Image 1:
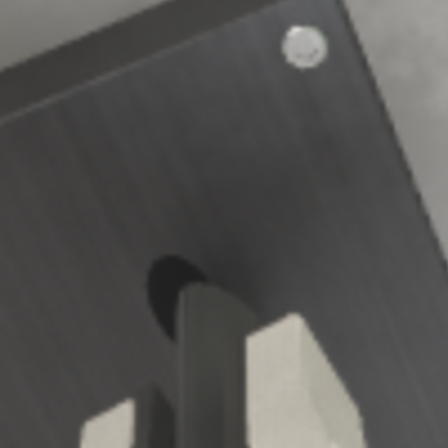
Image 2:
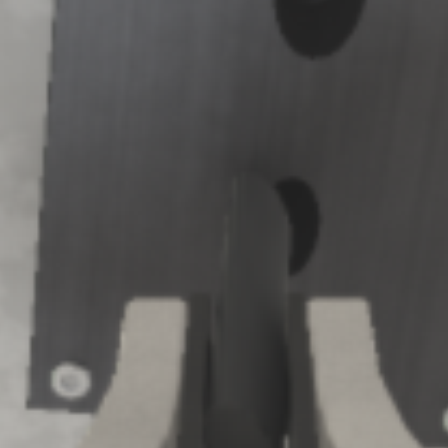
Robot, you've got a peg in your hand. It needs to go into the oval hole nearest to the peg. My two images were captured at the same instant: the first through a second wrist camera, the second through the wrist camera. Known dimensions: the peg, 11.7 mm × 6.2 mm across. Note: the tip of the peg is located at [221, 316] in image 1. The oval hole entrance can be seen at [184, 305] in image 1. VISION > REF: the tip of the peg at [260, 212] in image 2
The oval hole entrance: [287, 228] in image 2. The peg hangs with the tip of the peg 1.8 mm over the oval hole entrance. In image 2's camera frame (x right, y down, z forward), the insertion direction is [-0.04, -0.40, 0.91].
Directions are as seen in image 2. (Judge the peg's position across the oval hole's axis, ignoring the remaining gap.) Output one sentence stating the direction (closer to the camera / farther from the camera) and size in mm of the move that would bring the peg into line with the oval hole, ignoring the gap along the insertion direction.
Move it 2.9 mm farther from the camera.
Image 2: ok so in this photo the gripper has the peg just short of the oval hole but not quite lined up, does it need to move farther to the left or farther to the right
farther to the right
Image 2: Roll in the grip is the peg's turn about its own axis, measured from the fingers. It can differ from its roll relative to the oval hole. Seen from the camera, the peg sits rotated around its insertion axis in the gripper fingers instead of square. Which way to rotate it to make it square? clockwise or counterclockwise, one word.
clockwise
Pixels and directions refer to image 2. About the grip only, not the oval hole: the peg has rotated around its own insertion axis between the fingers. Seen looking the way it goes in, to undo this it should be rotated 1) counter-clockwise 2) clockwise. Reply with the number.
2
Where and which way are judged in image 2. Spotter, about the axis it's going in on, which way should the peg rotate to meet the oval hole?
Clockwise
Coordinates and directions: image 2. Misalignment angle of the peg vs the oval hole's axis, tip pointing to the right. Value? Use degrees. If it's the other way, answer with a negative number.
2
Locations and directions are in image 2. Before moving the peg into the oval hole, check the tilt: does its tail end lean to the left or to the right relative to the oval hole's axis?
left
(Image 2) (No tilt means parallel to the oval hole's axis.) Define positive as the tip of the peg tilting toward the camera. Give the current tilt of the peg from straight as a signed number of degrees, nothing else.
2
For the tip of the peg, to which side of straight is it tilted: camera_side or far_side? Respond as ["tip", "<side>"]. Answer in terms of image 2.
["tip", "camera_side"]
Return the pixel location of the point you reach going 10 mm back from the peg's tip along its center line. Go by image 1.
[222, 347]
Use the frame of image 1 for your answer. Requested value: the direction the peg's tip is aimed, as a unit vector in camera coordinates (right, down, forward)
[-0.05, -0.36, 0.93]
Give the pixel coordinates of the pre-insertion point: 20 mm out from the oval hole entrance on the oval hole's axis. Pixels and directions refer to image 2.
[292, 295]
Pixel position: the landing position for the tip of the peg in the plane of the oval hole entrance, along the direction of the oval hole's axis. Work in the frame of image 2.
[260, 207]
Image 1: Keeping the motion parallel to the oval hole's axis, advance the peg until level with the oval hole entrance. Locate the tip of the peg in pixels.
[221, 310]
